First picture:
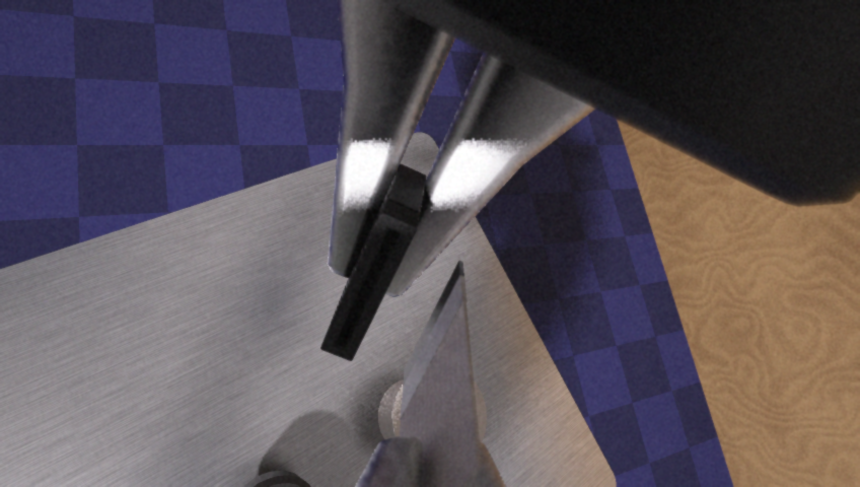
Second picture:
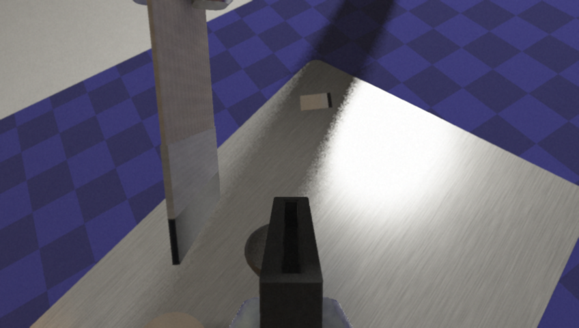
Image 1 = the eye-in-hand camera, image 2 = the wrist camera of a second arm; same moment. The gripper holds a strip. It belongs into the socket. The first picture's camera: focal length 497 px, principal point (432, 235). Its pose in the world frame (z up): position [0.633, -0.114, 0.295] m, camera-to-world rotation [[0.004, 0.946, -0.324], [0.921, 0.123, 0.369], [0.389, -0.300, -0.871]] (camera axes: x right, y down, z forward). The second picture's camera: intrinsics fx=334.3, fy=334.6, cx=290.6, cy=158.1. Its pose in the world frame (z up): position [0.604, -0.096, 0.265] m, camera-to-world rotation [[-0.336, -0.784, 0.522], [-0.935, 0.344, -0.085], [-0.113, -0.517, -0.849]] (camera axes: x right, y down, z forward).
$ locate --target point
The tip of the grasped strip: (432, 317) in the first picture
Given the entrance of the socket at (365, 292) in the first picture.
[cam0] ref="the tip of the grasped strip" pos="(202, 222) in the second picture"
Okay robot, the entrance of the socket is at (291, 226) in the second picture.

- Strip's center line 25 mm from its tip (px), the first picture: (429, 470)
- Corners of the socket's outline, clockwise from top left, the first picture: (388, 229), (400, 234), (345, 349), (334, 345)
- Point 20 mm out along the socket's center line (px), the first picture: (333, 393)
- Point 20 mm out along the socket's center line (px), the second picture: (291, 44)
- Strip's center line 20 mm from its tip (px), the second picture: (186, 35)
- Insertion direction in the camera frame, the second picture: [0.00, 0.99, 0.17]
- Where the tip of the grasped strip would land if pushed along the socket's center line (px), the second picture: (203, 229)
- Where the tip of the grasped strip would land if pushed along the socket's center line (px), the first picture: (432, 314)
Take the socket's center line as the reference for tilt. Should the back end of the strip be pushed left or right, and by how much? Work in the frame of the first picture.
Left, 2°
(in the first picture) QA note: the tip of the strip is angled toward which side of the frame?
Left
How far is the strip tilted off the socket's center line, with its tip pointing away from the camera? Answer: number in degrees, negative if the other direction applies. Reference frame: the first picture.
-1
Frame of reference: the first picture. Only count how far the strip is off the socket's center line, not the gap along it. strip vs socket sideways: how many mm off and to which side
10 mm, right
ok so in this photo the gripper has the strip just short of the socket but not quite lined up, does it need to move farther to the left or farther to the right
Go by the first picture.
farther to the left
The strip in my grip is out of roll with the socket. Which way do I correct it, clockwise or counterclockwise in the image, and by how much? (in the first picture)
Clockwise, by 2°.
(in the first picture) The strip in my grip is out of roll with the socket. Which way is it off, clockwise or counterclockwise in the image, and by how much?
Counterclockwise, by 2°.
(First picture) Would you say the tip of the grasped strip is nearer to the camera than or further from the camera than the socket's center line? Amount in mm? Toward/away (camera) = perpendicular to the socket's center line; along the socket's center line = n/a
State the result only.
Further, 2 mm
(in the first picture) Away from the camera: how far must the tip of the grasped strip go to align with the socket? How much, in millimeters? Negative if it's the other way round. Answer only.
-2
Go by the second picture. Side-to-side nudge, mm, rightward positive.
10 mm
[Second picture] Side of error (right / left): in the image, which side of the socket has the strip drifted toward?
Left
